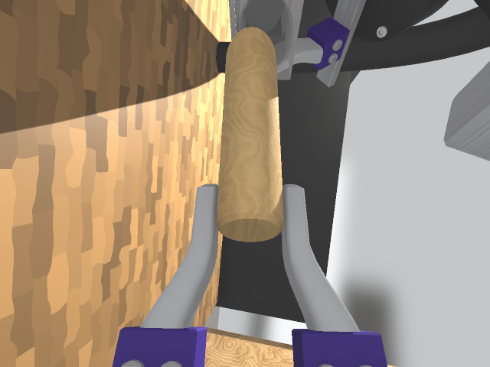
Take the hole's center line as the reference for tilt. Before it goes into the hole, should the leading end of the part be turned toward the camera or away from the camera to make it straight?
away
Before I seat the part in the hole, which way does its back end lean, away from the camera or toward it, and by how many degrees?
Away from the camera, by 2.8 degrees.
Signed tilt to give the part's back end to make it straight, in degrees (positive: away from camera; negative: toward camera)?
-2.8°
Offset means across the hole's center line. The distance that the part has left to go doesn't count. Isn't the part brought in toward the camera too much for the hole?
No
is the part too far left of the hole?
yes
